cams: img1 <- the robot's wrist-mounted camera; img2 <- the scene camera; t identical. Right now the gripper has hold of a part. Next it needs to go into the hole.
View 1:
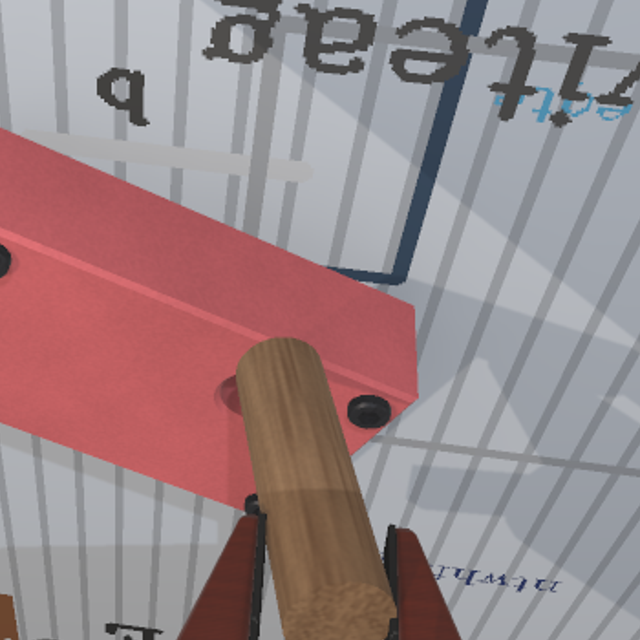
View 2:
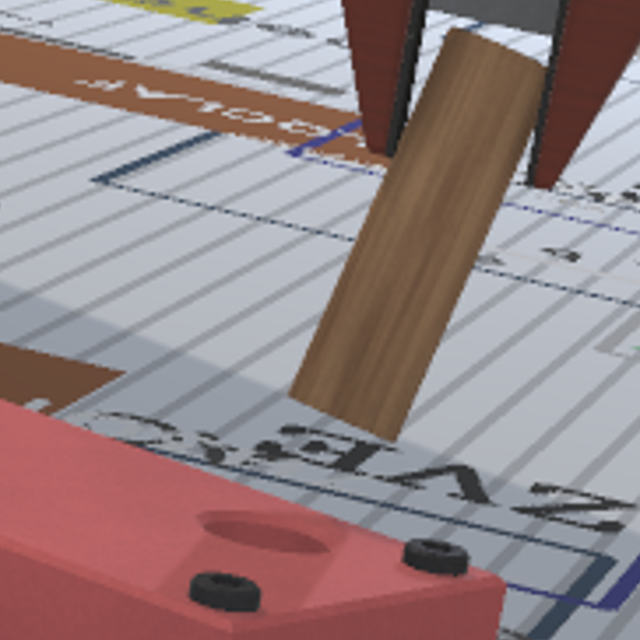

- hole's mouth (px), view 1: (260, 401)
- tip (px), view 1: (279, 372)
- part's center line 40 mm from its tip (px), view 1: (335, 605)
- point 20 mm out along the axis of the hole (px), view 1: (250, 512)
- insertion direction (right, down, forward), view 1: [0.12, -0.70, 0.71]
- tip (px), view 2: (340, 420)
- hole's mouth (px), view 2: (268, 531)
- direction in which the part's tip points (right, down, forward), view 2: [-0.40, 0.91, 0.03]
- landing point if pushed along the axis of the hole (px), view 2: (325, 499)
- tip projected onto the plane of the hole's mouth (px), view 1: (282, 325)

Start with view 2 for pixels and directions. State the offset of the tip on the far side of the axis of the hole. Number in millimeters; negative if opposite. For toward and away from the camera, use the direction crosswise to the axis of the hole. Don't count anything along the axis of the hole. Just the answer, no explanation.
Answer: 18.5

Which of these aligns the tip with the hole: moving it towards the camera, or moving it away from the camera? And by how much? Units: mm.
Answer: towards, 18.5 mm

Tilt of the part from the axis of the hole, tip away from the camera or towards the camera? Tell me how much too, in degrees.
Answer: towards, 12 degrees

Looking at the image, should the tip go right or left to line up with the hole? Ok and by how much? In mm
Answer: left, 5.2 mm

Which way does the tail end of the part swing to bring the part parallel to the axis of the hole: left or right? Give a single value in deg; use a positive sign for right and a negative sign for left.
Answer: -13

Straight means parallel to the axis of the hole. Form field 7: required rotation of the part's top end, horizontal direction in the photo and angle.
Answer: Left, 13°

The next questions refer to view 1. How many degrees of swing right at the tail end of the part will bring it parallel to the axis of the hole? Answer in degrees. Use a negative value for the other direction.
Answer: -11

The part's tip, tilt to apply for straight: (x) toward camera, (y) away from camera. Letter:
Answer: x

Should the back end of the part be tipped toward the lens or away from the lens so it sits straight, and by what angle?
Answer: Away from the lens, 14°
